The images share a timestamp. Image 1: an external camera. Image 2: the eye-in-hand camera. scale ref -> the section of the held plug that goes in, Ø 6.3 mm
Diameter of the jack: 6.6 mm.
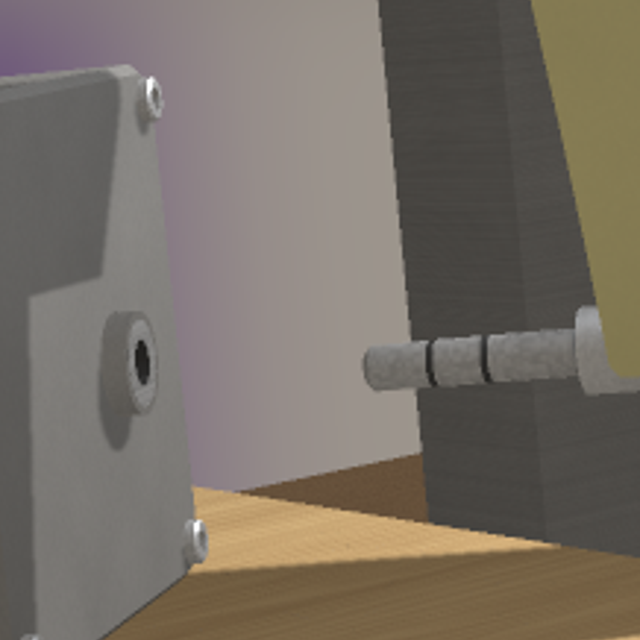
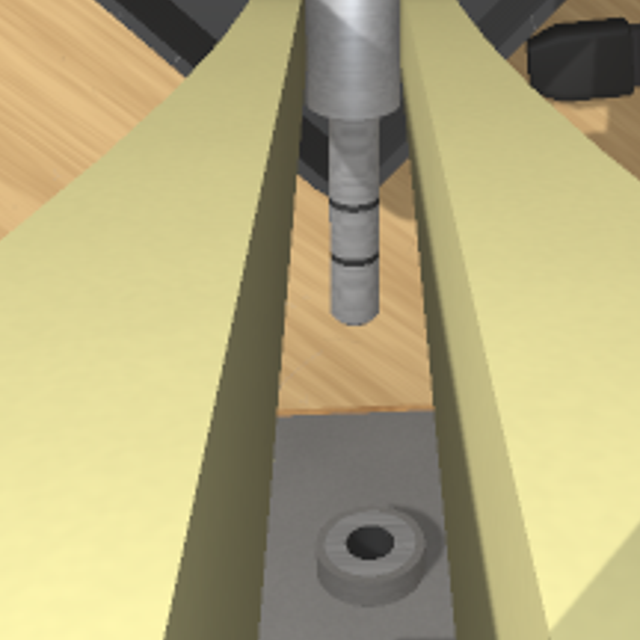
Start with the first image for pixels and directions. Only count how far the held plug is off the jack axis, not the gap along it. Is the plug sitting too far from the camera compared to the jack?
Yes
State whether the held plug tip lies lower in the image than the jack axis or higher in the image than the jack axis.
lower
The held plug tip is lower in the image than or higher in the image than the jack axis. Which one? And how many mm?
lower, 3 mm
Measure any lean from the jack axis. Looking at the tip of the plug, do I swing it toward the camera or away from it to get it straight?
Toward
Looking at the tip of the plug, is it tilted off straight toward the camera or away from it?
Away
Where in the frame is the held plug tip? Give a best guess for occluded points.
[367, 369]
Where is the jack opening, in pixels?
[142, 362]
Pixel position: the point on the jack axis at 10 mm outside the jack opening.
[210, 358]
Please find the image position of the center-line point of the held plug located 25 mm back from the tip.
[547, 354]
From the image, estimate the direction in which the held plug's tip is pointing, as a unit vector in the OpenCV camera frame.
[-0.92, 0.08, 0.37]
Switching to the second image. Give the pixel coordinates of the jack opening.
[370, 542]
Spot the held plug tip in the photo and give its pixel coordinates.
[355, 317]
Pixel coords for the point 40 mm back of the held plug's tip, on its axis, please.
[353, 25]
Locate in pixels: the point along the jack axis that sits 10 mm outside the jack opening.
[367, 477]
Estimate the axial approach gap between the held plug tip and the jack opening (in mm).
32 mm
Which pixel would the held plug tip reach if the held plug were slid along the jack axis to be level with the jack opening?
[363, 527]
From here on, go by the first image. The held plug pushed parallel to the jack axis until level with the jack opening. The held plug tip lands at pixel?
[146, 382]
